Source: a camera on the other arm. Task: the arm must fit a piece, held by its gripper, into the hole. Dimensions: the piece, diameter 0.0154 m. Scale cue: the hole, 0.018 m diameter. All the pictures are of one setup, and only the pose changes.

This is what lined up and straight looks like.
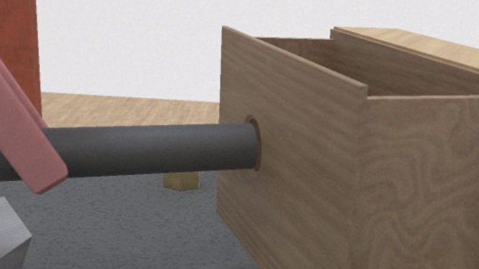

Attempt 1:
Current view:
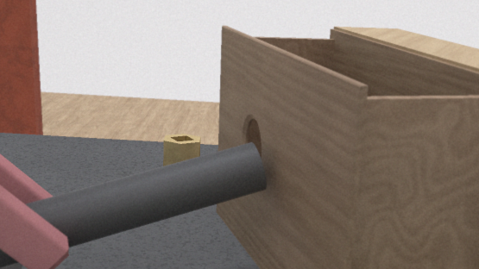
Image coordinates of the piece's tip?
(258, 166)

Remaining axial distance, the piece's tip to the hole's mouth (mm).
4 mm

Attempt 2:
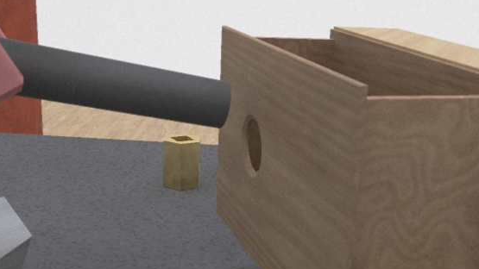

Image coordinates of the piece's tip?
(222, 104)

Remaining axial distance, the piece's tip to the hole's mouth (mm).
10 mm

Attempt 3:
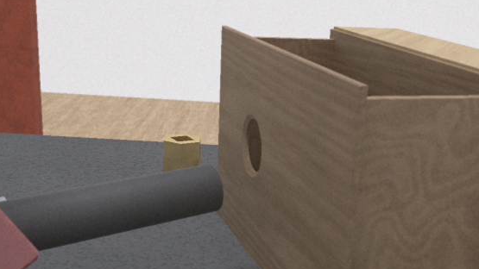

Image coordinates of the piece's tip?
(211, 187)

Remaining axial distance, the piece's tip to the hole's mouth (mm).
16 mm

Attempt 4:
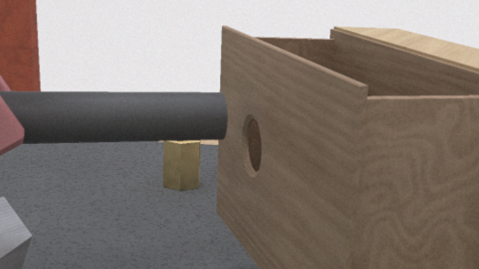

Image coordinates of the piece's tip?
(221, 116)

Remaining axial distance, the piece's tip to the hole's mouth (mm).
11 mm

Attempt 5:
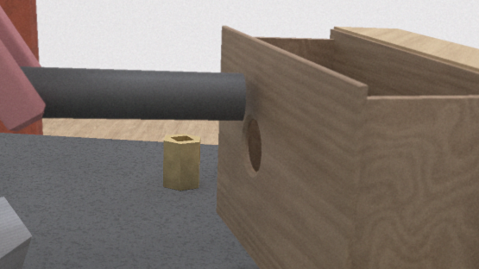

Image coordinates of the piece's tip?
(242, 97)

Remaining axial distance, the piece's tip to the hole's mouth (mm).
4 mm

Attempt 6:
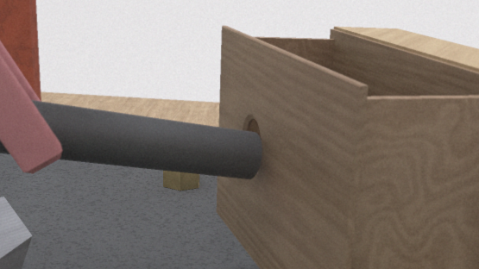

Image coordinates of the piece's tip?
(251, 155)

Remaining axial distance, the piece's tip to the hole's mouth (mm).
3 mm

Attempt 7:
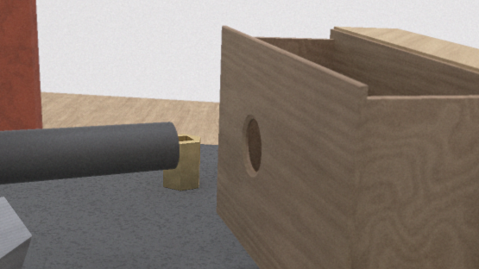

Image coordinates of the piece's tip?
(171, 145)

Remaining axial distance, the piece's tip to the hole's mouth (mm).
26 mm
